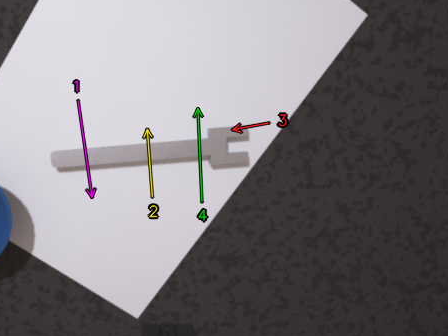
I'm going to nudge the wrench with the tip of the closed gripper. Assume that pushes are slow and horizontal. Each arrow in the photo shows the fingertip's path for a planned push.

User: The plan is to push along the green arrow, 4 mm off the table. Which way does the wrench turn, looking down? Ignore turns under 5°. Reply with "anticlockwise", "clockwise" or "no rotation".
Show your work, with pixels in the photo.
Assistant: The push goes from [201, 201] to [197, 108].
In the photo, it goes mostly up.
The center of mass is at [157, 150].
The push's line passes right of the center of mass.
Pushing up, right of the center of mass, turns it counterclockwise.
Answer: anticlockwise
